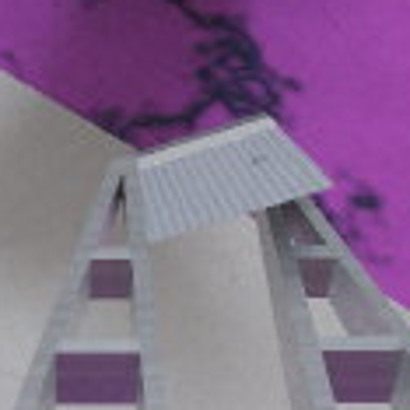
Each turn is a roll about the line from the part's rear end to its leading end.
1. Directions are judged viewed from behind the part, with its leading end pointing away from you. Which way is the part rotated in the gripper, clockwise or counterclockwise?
counterclockwise
